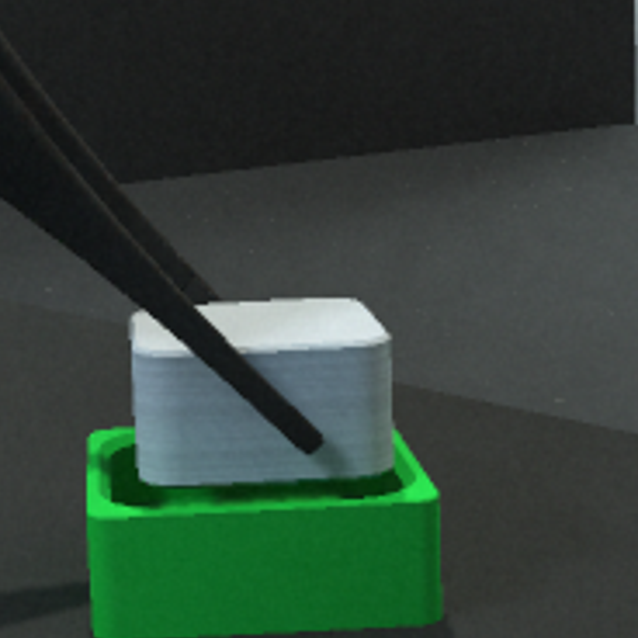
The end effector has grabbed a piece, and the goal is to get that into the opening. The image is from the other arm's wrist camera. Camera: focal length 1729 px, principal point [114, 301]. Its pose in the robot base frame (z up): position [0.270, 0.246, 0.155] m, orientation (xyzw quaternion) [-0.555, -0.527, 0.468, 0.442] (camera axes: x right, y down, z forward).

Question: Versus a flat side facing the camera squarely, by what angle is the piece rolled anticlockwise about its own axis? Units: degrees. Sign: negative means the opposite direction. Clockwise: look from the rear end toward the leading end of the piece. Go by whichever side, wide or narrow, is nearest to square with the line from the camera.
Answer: 4

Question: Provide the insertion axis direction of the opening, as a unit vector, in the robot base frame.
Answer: [0.00, 0.00, -1.00]

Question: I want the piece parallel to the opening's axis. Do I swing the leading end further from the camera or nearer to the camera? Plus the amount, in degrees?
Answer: 0°

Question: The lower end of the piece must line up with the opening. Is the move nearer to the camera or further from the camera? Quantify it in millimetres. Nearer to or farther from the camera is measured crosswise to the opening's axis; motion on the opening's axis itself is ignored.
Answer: Unclear from this view: somewhere between 7.0 mm nearer and 3.0 mm further. A closer look or another angle would help.

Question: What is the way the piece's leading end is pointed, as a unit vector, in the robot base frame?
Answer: [0.00, 0.00, -1.00]

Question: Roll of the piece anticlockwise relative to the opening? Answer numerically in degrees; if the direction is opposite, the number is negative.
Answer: 0

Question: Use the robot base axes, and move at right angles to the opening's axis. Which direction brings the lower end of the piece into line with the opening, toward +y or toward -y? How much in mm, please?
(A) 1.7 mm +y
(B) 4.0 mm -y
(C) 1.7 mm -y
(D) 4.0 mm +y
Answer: C
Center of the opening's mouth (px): [249, 460]
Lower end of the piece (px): [258, 452]
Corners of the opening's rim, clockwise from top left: [108, 433], [368, 419], [415, 492], [109, 509]
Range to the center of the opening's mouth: 31.2 cm
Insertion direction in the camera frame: [0.05, 0.98, 0.17]
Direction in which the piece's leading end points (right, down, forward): [0.05, 0.98, 0.17]
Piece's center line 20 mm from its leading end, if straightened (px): [254, 342]
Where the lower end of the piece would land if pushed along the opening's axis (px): [259, 460]
